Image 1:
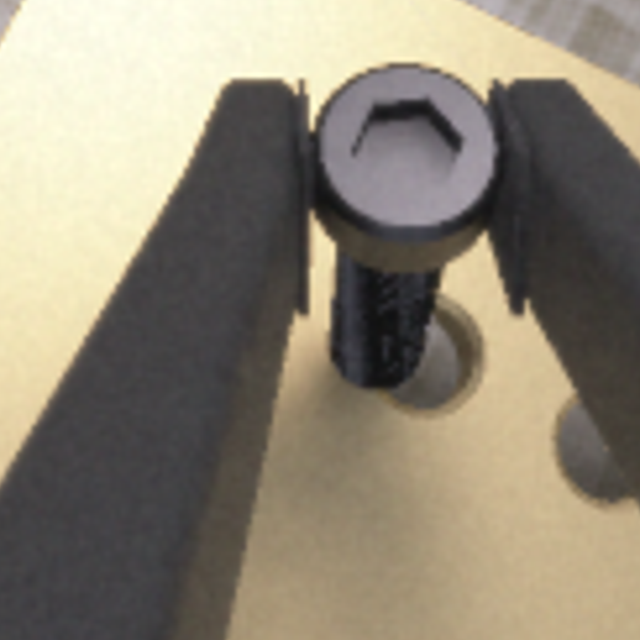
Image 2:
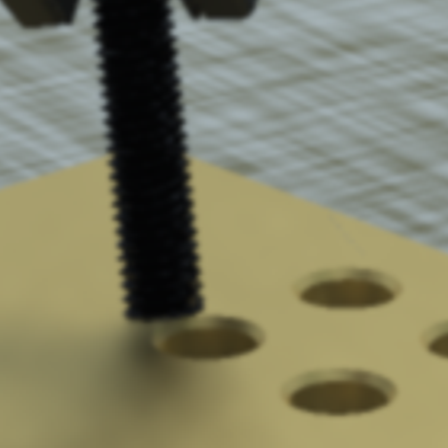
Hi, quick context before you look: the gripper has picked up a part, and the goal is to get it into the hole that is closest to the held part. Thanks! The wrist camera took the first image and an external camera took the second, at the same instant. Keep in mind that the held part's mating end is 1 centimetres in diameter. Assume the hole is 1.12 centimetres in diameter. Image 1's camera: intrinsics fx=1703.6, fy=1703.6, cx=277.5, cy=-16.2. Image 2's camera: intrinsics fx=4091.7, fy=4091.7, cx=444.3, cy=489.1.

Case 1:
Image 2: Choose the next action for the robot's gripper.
Tilt the part's rear end 4.5° right and 11.4° towards the camera, pivoting on its tip. Move the part 5.1 mm right and 2.6 mm towards the camera. Then push it straight in.
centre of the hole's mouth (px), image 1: (424, 353)
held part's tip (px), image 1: (375, 346)
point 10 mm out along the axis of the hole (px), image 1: (448, 337)
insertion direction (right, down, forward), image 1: [-0.16, 0.36, 0.92]
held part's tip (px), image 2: (164, 314)
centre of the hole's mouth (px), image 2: (209, 337)
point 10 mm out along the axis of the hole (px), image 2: (207, 257)
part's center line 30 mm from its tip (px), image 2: (137, 58)
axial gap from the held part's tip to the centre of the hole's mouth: 2.0 mm
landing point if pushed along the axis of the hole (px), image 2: (165, 329)
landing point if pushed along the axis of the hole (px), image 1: (371, 349)
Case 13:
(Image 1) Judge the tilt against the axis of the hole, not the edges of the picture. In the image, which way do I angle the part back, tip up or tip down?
Tip up
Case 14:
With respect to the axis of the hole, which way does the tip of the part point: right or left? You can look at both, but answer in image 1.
right
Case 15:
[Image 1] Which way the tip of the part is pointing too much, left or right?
It points too much to the right.
